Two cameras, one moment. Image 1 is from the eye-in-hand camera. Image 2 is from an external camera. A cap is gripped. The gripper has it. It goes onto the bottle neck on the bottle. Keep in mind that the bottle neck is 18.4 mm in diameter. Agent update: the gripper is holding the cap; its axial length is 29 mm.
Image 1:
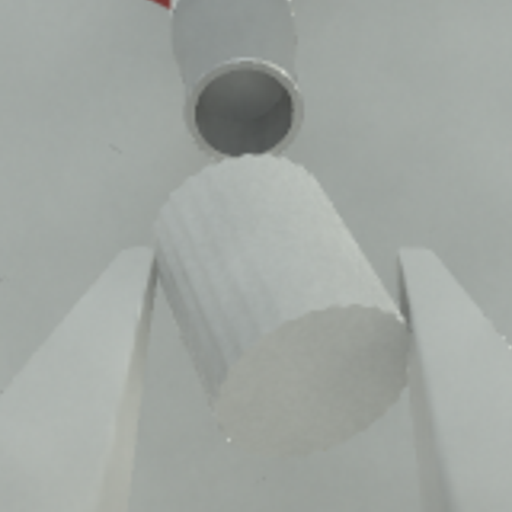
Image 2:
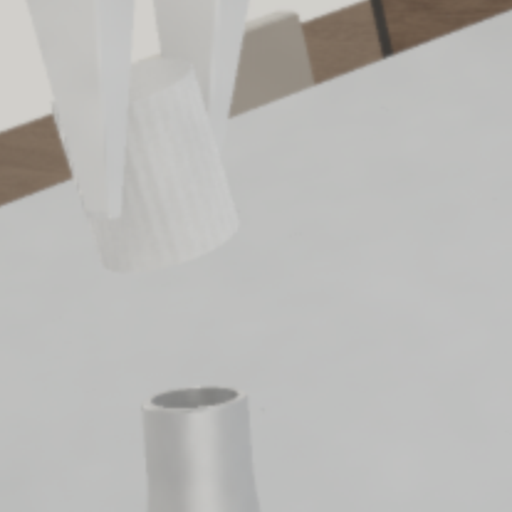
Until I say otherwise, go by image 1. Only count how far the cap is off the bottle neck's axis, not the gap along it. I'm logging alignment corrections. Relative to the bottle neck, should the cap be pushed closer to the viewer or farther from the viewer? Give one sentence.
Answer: It should be pushed closer to the viewer.
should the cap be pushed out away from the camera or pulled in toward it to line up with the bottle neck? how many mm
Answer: pulled in toward the camera, 3.4 mm
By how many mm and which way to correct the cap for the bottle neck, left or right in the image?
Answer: 2.7 mm right
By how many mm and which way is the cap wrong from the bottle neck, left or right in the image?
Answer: 2.7 mm left
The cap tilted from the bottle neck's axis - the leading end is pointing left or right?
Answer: left
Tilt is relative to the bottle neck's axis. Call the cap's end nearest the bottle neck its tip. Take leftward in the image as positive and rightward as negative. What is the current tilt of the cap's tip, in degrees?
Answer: 14°
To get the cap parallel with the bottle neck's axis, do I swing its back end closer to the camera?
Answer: yes
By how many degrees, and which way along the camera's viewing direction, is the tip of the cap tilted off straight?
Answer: 7° toward the camera
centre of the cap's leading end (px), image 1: (239, 231)
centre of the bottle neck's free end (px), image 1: (244, 114)
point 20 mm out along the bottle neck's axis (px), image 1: (253, 180)
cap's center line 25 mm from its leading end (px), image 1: (305, 360)
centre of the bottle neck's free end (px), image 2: (194, 397)
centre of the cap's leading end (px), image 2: (170, 242)
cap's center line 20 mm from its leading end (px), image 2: (137, 135)
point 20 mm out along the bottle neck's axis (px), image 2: (186, 283)
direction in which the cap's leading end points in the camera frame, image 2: [0.23, 0.91, 0.34]
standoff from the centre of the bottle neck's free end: 2.68 cm
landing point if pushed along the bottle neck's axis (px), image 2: (181, 393)
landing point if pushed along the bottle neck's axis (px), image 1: (229, 136)
